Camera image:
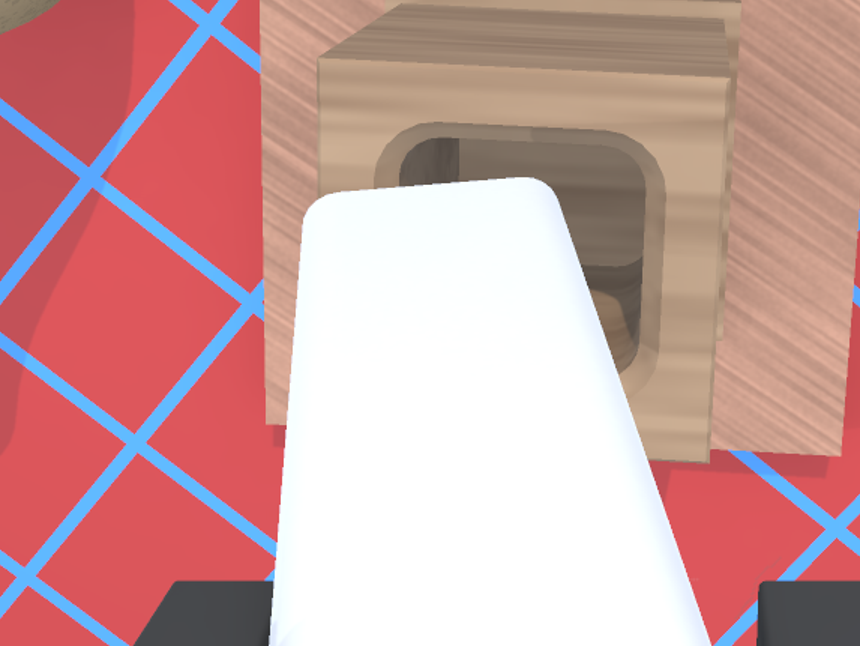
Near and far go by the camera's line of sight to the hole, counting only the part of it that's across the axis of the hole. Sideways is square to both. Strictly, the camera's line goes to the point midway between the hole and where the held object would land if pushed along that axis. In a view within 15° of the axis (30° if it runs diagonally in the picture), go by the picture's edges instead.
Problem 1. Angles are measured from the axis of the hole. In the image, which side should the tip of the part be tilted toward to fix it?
Right

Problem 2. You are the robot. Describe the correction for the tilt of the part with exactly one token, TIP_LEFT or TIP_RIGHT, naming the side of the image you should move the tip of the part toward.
TIP_RIGHT

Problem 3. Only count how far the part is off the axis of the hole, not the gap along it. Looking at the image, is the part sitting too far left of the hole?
Yes

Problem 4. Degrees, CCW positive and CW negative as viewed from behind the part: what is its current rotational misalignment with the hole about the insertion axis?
3°
